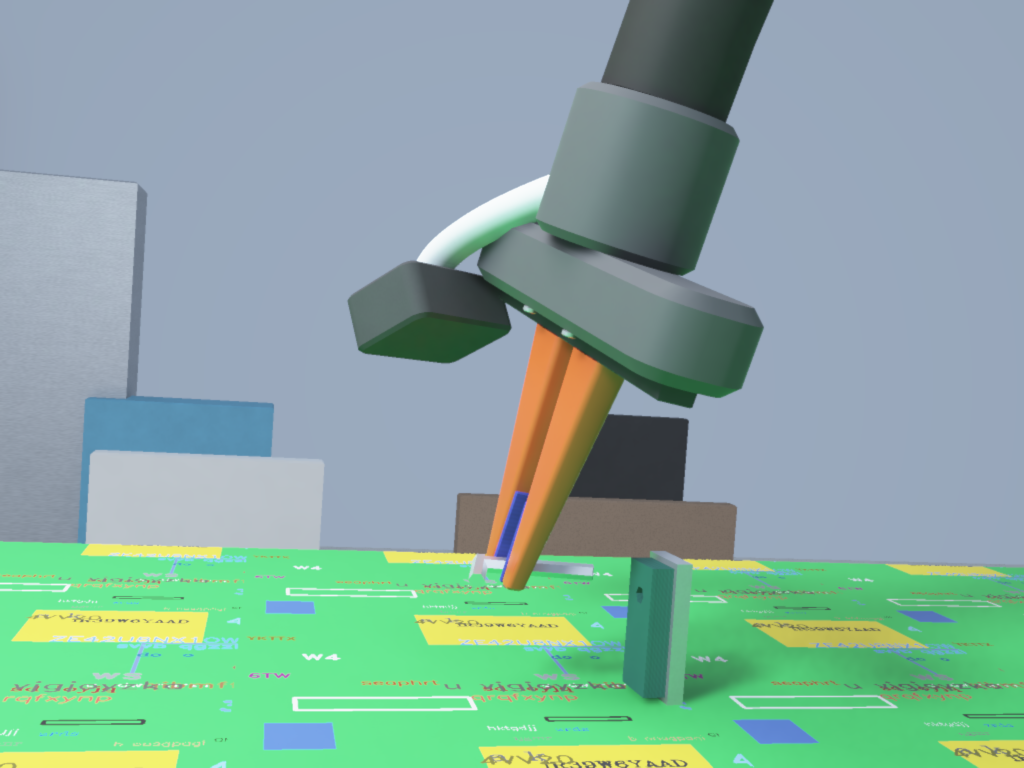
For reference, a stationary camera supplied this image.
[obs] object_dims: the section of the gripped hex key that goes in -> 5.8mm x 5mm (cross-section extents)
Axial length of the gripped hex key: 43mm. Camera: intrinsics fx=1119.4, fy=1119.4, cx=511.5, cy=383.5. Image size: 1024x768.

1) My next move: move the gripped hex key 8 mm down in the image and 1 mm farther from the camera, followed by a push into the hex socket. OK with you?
No. Swing the gripped hex key's tail end 4 degrees down in the image and 19 degrees closer to the camera, pivoting on its leading end. Twist it 13 degrees counterclockwise, as seen from its tail end. Then make that move, and slide it straight in.

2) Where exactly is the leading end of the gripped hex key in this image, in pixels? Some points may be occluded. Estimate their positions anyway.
(593, 572)

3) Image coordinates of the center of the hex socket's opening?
(639, 594)

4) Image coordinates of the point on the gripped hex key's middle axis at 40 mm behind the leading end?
(480, 563)

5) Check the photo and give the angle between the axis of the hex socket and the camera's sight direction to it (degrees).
66 degrees

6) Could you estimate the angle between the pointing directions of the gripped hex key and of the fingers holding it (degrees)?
104 degrees

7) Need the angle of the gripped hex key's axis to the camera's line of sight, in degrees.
88 degrees

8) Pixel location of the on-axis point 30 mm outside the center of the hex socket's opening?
(560, 595)

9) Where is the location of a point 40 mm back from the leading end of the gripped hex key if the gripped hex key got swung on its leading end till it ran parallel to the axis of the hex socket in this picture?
(484, 572)

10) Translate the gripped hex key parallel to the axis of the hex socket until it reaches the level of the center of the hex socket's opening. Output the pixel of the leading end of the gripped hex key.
(640, 572)
